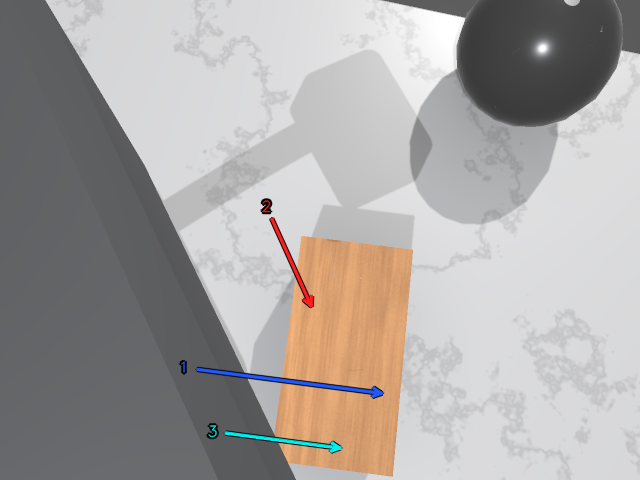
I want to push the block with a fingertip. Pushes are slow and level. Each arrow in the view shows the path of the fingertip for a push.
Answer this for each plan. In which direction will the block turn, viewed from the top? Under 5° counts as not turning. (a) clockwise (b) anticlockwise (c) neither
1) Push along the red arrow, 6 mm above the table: a
